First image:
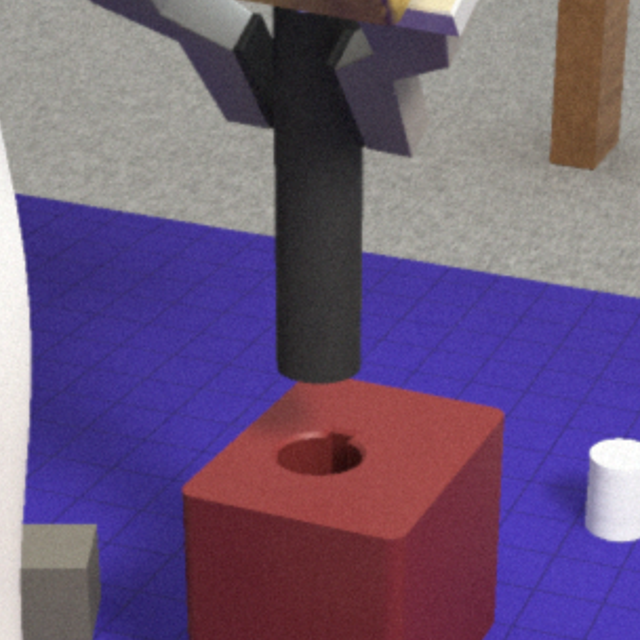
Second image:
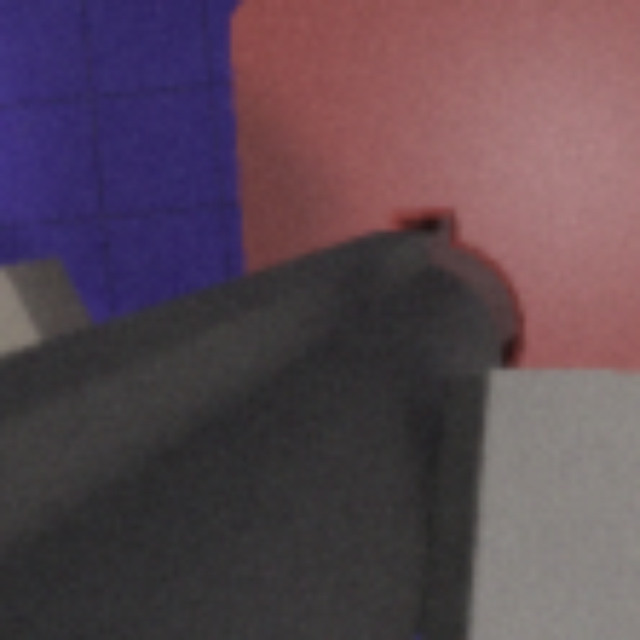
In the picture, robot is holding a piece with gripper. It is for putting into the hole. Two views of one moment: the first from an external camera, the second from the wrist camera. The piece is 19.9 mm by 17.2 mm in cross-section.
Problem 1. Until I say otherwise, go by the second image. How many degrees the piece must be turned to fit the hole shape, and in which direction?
4° counterclockwise
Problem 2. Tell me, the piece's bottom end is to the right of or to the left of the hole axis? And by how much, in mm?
0.1 mm left
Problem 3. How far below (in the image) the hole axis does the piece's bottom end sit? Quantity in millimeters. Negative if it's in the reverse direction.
0.0
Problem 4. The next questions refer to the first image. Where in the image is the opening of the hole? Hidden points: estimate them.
(319, 453)
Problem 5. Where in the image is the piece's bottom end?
(318, 365)
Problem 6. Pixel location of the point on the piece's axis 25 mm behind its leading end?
(318, 252)
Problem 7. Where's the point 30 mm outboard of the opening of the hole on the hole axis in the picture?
(319, 322)
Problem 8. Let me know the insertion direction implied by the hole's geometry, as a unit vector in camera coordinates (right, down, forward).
[-0.07, 0.89, 0.45]
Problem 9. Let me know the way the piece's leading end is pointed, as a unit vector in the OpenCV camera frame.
[-0.07, 0.89, 0.45]
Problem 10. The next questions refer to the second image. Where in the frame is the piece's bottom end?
(404, 357)
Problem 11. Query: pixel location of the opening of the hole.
(429, 330)
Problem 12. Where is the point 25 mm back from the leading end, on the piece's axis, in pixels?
(361, 407)
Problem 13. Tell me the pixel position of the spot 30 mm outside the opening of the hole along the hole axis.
(391, 375)
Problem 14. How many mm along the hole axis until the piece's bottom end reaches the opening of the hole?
20.3 mm
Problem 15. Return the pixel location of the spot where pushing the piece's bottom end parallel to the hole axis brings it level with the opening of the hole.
(428, 330)
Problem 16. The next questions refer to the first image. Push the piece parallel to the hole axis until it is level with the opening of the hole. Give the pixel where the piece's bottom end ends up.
(318, 453)
